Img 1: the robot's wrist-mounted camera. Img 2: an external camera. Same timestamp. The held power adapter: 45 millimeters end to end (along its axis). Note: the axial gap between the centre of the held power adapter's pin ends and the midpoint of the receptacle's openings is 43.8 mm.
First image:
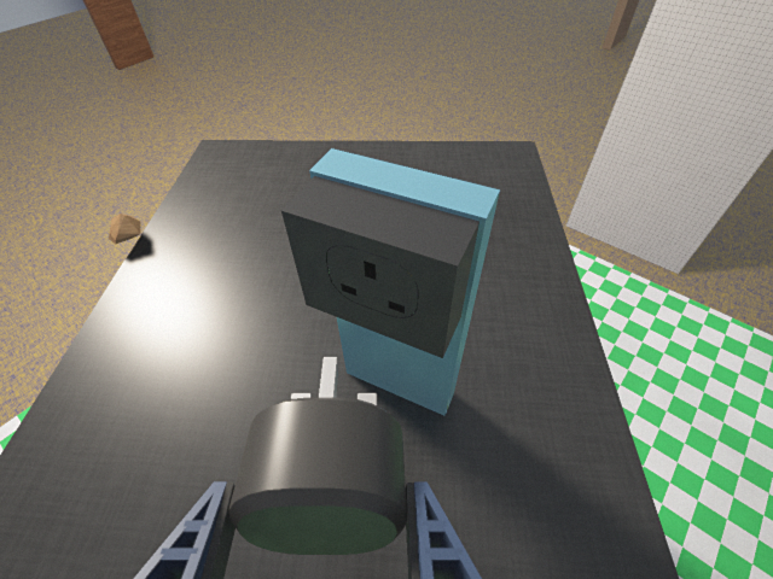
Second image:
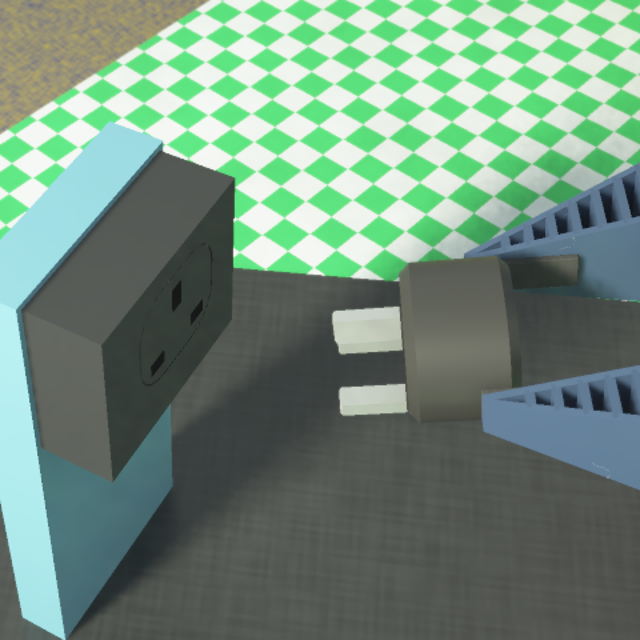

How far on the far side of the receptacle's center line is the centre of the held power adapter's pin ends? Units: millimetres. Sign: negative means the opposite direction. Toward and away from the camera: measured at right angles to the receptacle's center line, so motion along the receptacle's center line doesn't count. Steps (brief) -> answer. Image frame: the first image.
The first image: tip at x=332, y=378, receptacle at x=371, y=283
The second image: tip at x=336, y=346, receptacle at x=177, y=314
Let g be the gap along the axis, d the offset away from the first image's camera, and s the offset to the right in the first image
s ≈ 6.6 mm
In the first image it looks 32.7 mm out along the axis: 0.82 g + 0.57 d - 0.01 s = 32.7
In the second image it looks -8.4 mm across the axis (down is positive): 0.86 d - 0.51 s = -8.4
Solving: g = 44.0 mm, d = -5.9 mm
Answer: -5.9
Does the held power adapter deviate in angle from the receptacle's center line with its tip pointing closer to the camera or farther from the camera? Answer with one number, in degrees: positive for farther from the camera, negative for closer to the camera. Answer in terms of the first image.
19
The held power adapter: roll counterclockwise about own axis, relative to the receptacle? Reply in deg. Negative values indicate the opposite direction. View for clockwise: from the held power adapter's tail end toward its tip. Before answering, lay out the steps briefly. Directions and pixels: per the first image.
Across its tip, its midline runs from x=289, y=378 to x=376, y=378
Matched to the receptacle, that would run from x=289, y=378 to x=376, y=378
So it's rolled about 0°
Answer: 0
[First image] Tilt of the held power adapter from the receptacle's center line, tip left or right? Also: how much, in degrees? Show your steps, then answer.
Tip at x=332, y=378
30 mm back along its center line: x=323, y=470
If it were straight, that would be at x=279, y=466
The difference has a component of 38.5 px right
At about 3.63 px/mm, that's 38.5 / 3.63 = 10.6 mm
Its tail end leans asin(10.6 / 30) = 21° that way, so its tip points left
Answer: Left, 21°
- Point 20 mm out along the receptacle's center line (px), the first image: x=346, y=320
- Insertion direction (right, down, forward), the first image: [0.44, -0.68, 0.58]
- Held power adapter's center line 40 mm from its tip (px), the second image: x=492, y=336
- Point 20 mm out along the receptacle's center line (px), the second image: x=241, y=341
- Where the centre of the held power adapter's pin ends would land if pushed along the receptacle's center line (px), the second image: x=191, y=288
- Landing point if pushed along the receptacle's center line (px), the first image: x=389, y=285
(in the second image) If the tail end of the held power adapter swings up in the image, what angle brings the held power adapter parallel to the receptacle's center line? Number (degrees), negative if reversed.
-26
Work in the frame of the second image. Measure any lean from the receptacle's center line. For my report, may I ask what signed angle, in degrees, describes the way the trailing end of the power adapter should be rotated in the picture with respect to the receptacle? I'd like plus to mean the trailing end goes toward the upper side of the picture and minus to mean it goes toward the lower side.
-26°
